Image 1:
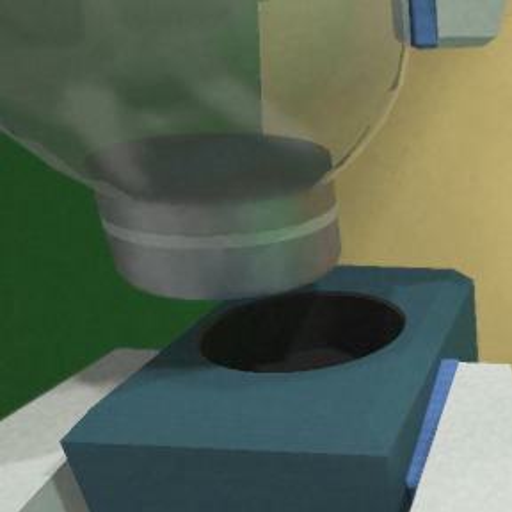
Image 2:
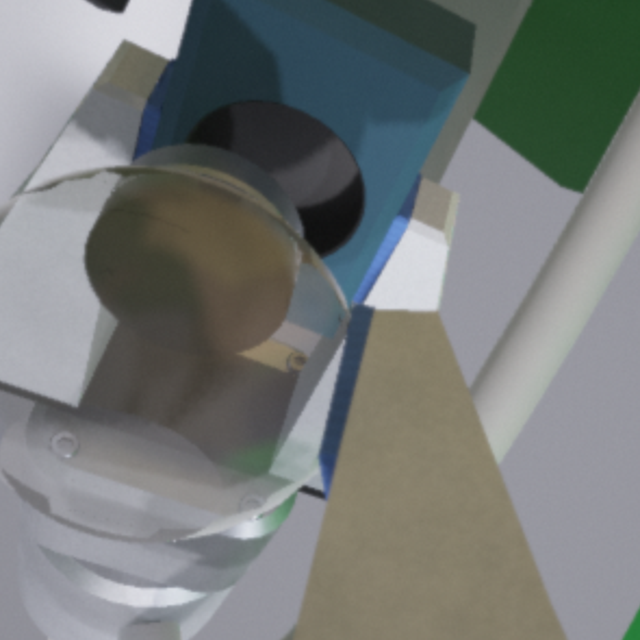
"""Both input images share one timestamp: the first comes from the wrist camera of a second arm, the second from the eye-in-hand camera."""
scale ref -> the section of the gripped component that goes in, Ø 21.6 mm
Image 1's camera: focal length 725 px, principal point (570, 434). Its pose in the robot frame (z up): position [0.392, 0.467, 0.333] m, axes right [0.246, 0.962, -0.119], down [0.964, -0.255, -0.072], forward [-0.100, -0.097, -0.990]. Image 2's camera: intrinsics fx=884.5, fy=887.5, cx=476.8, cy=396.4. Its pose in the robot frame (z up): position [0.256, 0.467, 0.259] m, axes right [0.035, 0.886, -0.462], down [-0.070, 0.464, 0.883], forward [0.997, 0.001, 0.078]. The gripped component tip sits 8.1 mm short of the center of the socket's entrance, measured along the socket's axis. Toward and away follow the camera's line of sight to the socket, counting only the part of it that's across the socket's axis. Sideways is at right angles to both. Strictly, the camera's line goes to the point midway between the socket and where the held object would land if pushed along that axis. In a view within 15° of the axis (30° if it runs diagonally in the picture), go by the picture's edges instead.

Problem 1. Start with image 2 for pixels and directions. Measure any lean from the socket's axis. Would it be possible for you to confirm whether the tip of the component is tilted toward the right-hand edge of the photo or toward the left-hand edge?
It is tilted toward the left-hand edge.

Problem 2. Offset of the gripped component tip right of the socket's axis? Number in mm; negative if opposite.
-4.8

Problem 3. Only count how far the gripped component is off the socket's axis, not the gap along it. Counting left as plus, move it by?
-4.8 mm

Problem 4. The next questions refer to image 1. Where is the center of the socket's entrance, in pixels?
(304, 327)

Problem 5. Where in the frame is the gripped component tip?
(235, 262)

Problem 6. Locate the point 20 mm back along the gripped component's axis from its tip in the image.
(193, 46)

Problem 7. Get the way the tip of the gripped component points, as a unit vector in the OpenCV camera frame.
[-0.06, 0.84, 0.54]

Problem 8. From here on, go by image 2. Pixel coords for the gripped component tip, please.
(211, 224)

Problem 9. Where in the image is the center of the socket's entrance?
(273, 188)

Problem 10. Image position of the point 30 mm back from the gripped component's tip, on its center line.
(139, 414)

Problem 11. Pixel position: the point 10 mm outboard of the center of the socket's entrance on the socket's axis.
(254, 235)

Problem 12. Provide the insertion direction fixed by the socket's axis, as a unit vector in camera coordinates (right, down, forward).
[0.05, -0.70, 0.71]

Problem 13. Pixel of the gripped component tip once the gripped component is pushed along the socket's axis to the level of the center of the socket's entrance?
(228, 186)

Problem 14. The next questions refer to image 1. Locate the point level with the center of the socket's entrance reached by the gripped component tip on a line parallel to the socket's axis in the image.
(252, 334)
